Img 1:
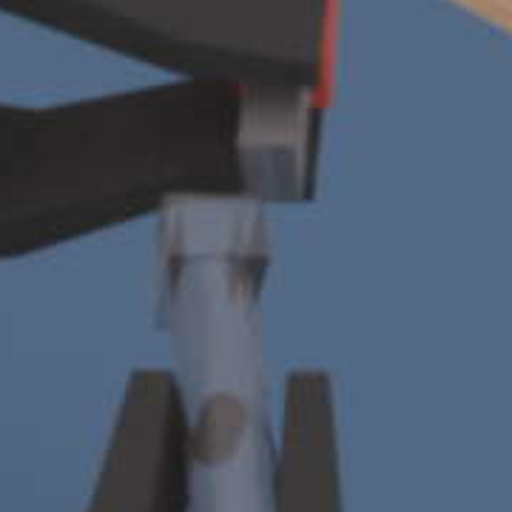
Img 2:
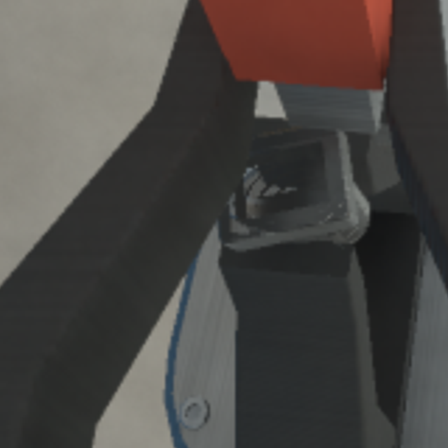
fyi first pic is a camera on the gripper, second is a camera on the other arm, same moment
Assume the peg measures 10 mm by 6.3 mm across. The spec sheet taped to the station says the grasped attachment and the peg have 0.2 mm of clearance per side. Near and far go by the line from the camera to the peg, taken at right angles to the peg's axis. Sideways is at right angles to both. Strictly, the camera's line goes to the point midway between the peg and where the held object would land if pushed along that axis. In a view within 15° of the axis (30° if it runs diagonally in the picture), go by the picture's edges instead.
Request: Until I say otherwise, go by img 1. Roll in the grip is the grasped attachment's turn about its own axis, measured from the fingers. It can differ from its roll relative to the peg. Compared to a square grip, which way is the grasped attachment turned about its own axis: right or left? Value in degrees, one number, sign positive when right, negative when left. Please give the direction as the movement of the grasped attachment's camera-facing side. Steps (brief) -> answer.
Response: Across its leading end, its midline runs from (154, 232) to (250, 234)
Square in the fingers, that would run from (154, 240) to (250, 225)
So it's rolled about 17° right
Final answer: +17
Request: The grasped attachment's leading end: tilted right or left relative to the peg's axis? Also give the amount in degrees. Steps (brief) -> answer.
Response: Leading end at (203, 233)
30 mm back along its center line: (230, 467)
If it were straight, that would be at (169, 468)
The difference has a component of 60.7 px right
At about 9.97 px/mm, that's 60.7 / 9.97 = 6.1 mm
Its back end leans asin(6.1 / 30) = 12° that way, so its leading end points left
Final answer: 12° left
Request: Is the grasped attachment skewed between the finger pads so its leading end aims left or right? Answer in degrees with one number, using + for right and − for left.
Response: -12
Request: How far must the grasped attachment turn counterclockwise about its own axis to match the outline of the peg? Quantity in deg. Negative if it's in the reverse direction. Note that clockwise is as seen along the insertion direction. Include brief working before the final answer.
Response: Across its leading end, its midline runs from (154, 232) to (250, 234)
Matched to the peg, that would run from (154, 240) to (250, 226)
So it's rolled about 16° clockwise
Final answer: +16
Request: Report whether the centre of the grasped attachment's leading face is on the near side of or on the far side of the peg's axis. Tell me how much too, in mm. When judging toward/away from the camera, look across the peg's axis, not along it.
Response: 7.2 mm to the far side
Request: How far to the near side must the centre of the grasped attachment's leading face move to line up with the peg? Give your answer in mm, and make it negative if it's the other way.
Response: +7.2
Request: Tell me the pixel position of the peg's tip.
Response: (270, 175)
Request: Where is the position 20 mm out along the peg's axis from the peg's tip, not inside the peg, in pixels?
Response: (254, 322)
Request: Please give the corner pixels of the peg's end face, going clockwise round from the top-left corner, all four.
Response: (237, 145), (294, 145), (301, 203), (247, 202)
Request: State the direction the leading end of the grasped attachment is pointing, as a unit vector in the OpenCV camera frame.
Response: [-0.18, -0.80, 0.56]
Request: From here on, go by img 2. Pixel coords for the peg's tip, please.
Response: (338, 103)
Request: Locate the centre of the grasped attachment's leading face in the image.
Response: (279, 180)
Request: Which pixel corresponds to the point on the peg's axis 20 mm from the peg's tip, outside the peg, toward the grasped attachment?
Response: (356, 167)
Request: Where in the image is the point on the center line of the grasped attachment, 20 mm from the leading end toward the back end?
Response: (304, 203)
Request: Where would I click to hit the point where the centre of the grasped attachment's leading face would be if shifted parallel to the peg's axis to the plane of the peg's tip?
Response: (274, 167)
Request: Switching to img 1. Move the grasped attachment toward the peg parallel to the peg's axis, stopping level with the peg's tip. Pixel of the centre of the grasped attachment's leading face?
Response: (206, 206)
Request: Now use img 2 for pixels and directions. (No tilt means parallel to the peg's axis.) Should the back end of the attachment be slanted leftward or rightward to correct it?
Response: It should be slanted leftward.
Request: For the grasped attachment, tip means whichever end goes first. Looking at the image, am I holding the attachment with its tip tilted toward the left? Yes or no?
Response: Yes
